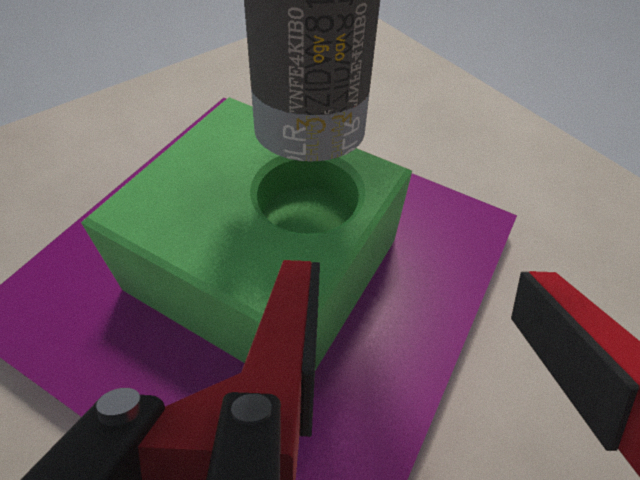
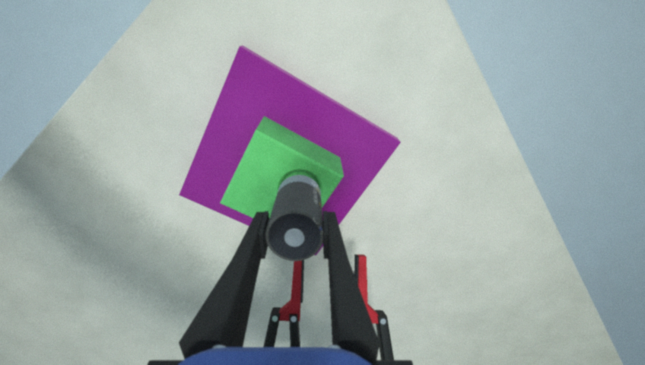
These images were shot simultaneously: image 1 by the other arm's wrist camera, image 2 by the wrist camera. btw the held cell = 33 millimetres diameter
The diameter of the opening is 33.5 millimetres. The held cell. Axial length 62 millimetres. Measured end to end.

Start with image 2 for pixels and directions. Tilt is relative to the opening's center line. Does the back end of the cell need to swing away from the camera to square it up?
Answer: Yes
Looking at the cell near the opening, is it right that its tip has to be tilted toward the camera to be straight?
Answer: Yes
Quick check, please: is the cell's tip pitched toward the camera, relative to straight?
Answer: No
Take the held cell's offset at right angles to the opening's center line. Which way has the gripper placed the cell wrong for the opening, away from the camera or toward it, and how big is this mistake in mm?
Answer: Toward the camera, 6.0 mm.
